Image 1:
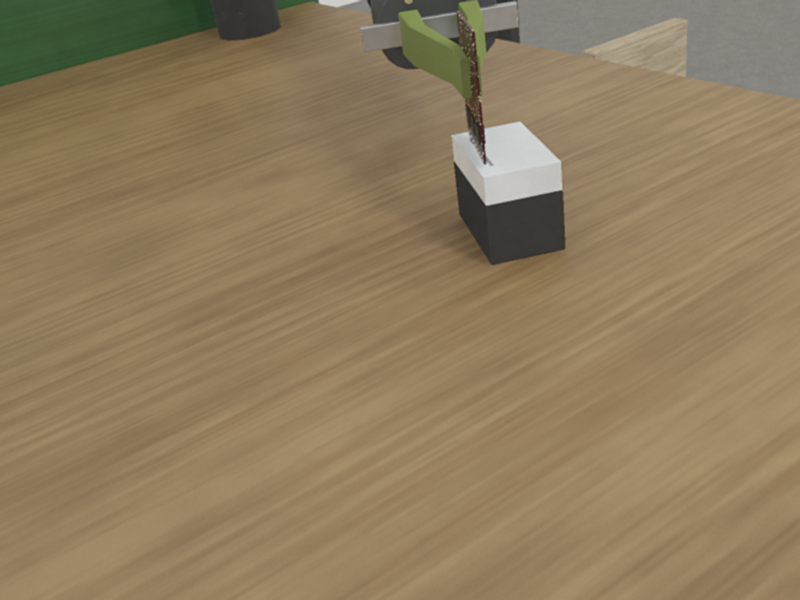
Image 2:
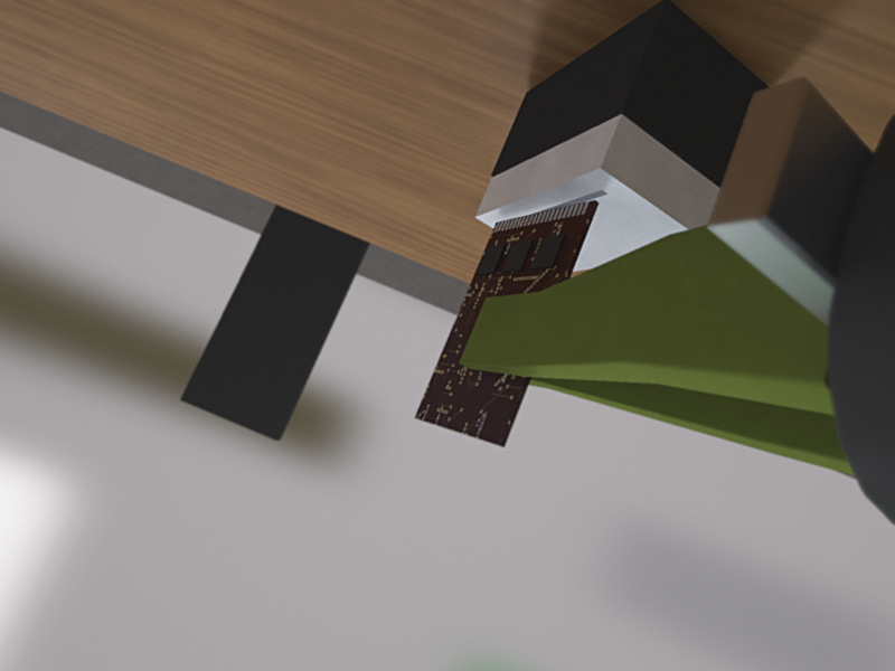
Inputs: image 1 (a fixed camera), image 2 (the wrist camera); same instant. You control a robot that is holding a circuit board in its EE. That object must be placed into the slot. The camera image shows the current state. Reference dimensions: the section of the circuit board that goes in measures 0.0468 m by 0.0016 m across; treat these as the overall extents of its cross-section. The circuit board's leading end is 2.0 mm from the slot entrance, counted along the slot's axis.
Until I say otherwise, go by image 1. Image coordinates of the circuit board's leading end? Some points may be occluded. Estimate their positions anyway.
(477, 149)

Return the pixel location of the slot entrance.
(480, 150)

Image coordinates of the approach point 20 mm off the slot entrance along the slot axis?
(476, 115)

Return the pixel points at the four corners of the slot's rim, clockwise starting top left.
(467, 137), (470, 136), (494, 165), (490, 166)

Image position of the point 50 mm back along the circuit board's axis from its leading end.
(468, 57)

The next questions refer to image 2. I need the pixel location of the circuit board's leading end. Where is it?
(542, 213)

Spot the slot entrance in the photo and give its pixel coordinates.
(553, 209)

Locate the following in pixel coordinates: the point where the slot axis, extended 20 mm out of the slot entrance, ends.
(529, 270)

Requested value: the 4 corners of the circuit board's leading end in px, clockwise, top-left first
(496, 221), (594, 199), (598, 202), (500, 224)

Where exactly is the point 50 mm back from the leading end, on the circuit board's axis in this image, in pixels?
(479, 369)

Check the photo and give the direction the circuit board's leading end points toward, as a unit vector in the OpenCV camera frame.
[0.38, -0.91, 0.18]

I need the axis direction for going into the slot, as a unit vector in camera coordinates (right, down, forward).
[0.38, -0.91, 0.18]

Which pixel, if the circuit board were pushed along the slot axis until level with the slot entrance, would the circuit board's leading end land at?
(544, 207)

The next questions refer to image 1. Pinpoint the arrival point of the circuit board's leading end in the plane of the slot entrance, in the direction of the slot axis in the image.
(477, 152)

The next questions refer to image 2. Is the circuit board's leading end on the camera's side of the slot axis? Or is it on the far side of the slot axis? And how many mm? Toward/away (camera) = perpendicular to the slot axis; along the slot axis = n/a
far side, 0.8 mm

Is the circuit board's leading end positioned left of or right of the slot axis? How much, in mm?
left, 2.6 mm

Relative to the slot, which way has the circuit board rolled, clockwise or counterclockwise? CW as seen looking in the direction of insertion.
clockwise

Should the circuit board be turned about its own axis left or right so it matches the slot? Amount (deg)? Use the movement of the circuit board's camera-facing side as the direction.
left, 5°

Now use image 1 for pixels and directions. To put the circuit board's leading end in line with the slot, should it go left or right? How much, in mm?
right, 1.5 mm

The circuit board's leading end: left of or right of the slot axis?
left
